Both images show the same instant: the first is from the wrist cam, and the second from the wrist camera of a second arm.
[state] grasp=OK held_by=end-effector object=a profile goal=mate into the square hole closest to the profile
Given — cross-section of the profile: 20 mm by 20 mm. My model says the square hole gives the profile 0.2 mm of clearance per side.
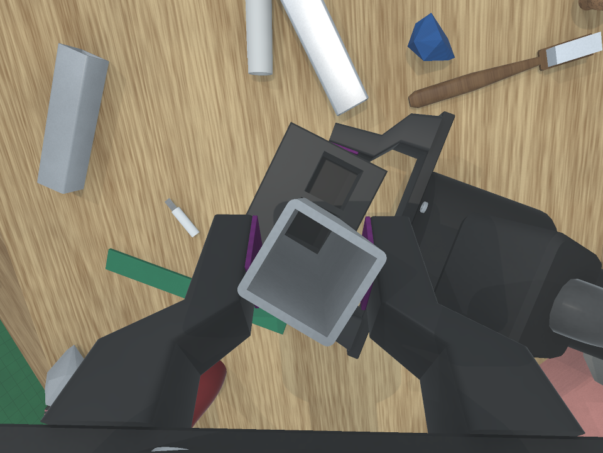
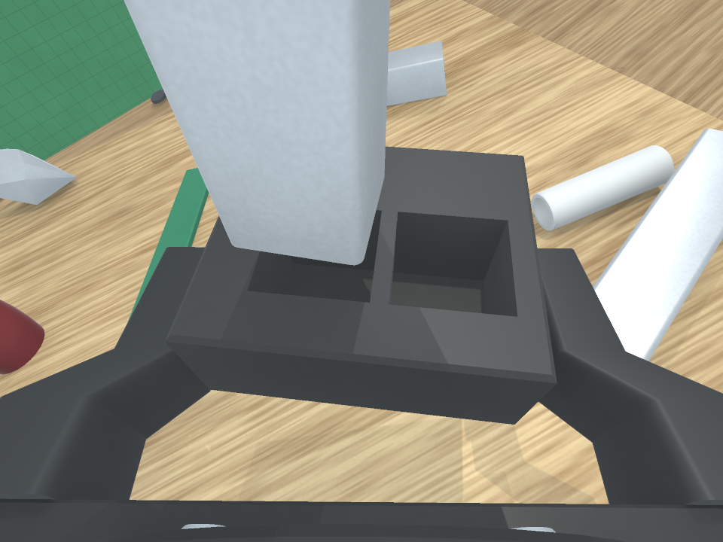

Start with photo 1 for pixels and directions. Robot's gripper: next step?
Turn the profile 4 degrees counterclockwise, as seen from its back end. Then guide it straight in.
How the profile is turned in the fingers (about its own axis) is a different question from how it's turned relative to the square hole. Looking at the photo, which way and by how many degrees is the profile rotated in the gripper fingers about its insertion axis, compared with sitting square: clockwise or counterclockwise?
clockwise, 31°
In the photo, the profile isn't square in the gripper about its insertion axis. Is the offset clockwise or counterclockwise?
Clockwise
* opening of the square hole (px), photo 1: (310, 226)
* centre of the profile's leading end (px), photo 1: (310, 228)
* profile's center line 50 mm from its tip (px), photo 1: (311, 243)
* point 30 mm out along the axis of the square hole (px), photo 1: (310, 232)
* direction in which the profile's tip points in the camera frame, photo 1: [0.02, -0.09, 1.00]
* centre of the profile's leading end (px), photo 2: (312, 205)
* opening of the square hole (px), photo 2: (319, 247)
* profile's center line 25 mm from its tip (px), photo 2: (284, 42)
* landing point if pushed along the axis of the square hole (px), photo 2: (319, 247)
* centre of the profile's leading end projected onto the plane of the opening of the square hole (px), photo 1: (310, 226)
